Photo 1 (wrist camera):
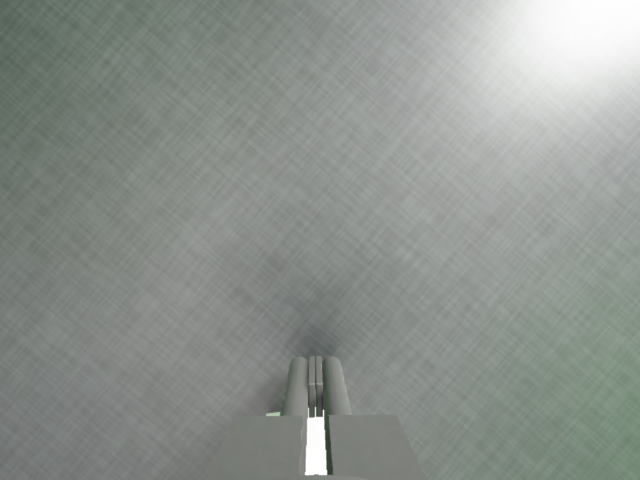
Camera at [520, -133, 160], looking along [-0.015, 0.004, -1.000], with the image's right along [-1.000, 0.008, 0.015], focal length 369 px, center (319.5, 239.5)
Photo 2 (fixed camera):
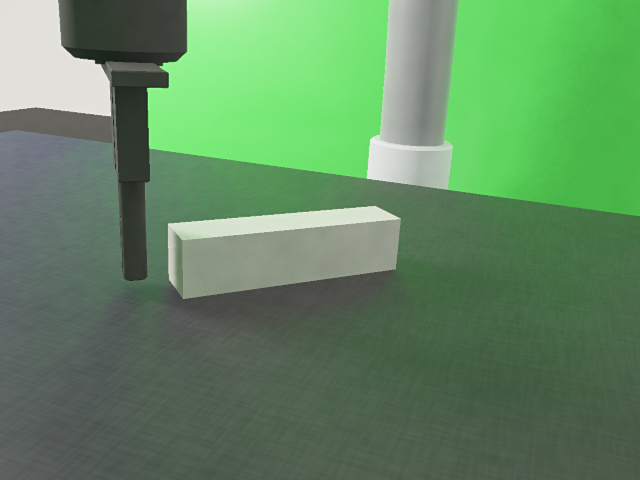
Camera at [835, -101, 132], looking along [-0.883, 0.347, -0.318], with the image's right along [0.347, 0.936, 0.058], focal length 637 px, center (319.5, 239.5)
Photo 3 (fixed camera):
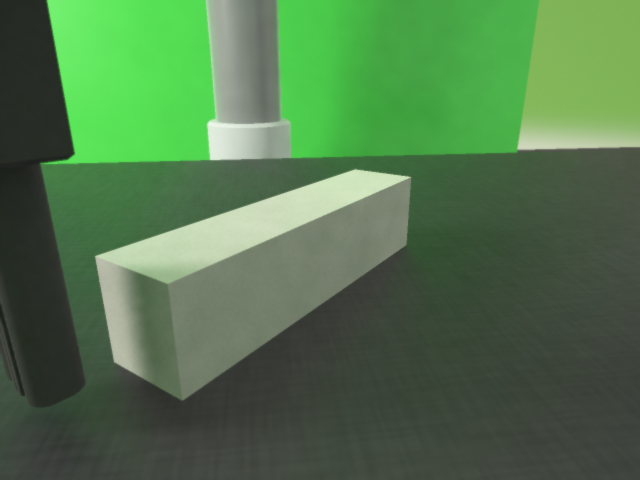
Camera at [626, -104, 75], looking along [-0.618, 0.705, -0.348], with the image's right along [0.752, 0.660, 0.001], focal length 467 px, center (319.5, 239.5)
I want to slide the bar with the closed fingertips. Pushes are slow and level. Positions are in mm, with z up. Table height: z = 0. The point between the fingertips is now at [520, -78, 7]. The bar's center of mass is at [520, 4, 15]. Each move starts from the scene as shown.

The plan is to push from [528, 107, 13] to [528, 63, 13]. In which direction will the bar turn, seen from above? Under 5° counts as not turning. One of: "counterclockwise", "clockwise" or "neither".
neither

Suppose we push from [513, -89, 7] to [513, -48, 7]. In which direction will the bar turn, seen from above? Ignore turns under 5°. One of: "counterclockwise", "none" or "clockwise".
none

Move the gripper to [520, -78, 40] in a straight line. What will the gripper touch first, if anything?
Nothing

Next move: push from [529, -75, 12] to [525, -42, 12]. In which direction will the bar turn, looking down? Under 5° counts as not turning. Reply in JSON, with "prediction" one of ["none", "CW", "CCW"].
{"prediction": "none"}

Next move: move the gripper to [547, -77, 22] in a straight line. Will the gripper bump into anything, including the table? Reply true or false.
false

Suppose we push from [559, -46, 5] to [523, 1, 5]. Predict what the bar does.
It slides, and turns clockwise by about 15° (seen from above).

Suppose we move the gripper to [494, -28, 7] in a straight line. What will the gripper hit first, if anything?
The bar

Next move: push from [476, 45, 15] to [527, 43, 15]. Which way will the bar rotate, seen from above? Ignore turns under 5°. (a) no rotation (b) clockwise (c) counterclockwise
b

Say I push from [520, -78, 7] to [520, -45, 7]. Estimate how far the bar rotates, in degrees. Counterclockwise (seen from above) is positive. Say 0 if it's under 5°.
0

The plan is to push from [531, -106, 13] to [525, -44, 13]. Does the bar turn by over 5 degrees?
No

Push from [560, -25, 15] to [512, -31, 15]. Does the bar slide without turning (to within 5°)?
No

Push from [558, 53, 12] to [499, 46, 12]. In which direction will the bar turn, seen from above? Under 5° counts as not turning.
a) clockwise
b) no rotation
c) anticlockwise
c

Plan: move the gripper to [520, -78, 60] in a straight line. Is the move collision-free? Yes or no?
Yes

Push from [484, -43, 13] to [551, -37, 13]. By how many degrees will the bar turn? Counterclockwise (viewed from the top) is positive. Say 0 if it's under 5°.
36

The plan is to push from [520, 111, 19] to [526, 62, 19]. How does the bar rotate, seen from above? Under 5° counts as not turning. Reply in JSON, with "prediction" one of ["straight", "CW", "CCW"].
{"prediction": "straight"}
